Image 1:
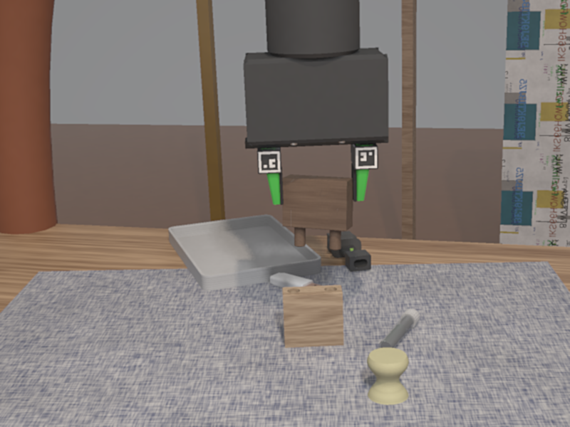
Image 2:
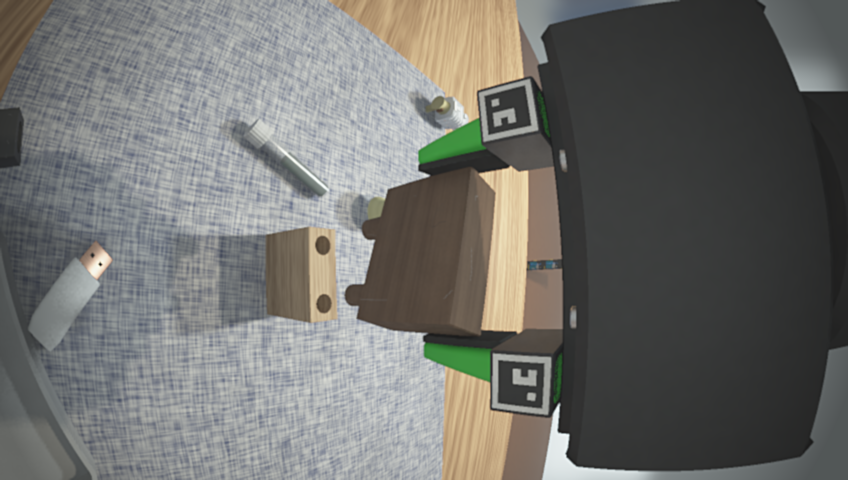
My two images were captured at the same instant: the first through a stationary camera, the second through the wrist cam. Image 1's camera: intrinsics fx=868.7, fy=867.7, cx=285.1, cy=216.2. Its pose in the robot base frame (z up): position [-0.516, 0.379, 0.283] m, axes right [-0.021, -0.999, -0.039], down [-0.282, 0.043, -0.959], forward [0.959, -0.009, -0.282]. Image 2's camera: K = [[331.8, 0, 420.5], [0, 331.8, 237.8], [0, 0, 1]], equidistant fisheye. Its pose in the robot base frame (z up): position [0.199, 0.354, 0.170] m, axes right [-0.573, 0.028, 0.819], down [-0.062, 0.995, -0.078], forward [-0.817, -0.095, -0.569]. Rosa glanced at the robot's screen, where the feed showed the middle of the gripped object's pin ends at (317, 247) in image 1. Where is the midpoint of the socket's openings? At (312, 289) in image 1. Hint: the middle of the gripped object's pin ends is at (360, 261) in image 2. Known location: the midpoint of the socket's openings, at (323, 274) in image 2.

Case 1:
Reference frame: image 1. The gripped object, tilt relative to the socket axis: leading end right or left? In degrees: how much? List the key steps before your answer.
Leading end at (317, 247)
50 mm back along its center line: (317, 181)
If it were straight, that would be at (315, 183)
The difference has a component of 2.5 px right
At about 1.35 px/mm, that's 2.5 / 1.35 = 1.9 mm
Its rear end leans asin(1.9 / 50) = 2° that way, so its leading end points left
Answer: Left, 2°

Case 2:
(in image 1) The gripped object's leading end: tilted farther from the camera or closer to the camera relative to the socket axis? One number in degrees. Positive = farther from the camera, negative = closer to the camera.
-5

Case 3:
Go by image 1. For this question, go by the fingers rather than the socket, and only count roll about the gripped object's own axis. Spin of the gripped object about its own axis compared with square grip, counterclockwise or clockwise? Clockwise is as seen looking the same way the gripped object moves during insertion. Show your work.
Across its leading end, its midline runs from (294, 245) to (340, 249)
Square in the fingers, that would run from (293, 247) to (341, 247)
So it's rolled about 21° clockwise
Answer: Clockwise

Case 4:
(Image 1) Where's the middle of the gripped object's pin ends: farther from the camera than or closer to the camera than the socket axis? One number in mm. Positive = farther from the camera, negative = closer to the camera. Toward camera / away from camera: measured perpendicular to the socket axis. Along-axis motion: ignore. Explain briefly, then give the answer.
Image 1: leading end at (317, 247), socket at (312, 289)
Image 2: leading end at (360, 261), socket at (323, 274)
Let g be the gap along the axis, d the offset away from image 1's camera, and s the offset to the right in image 1
s ≈ 4.9 mm
In image 1 it looks 31.9 mm out along the axis: 0.93 g + 0.36 d = 31.9
In image 2 it looks 14.8 mm out along the axis: 0.62 g - 0.79 d + 0.02 s = 14.8
Solving: g = 31.8 mm, d = 6.4 mm
Answer: +6.4

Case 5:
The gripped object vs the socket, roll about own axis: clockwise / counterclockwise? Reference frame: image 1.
Clockwise
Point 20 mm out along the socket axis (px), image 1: (311, 265)
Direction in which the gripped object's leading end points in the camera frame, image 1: [0.00, 0.98, 0.20]
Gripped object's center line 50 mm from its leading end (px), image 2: (468, 249)
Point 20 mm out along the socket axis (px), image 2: (351, 274)
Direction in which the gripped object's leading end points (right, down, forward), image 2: [-0.77, 0.12, 0.63]
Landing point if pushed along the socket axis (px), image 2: (313, 263)
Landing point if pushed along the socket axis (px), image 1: (318, 286)

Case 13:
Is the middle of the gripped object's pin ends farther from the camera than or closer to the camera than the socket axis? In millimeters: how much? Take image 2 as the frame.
Closer, 6.0 mm

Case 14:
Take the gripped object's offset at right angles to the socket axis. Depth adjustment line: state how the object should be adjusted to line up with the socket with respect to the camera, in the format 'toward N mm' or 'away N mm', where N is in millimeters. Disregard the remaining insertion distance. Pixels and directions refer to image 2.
away 6.0 mm
